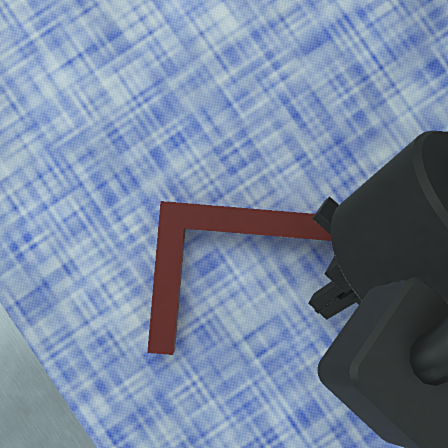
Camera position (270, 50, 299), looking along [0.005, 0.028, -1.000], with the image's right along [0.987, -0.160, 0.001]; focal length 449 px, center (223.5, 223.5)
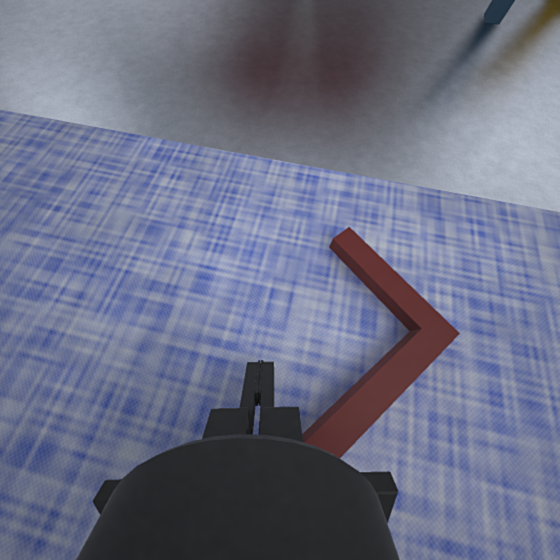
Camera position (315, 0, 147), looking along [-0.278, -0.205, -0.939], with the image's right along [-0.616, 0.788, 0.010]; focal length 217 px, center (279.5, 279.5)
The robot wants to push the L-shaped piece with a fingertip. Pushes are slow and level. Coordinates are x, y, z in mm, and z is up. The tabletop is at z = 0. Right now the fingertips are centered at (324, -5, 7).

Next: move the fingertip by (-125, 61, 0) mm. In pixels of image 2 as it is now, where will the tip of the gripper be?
(442, 273)

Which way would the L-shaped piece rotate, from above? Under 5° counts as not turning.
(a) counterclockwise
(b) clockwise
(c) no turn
b

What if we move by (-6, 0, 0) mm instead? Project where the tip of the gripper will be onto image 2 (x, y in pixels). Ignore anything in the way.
(267, 358)

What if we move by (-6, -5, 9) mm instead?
(260, 352)

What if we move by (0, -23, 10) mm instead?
(228, 340)
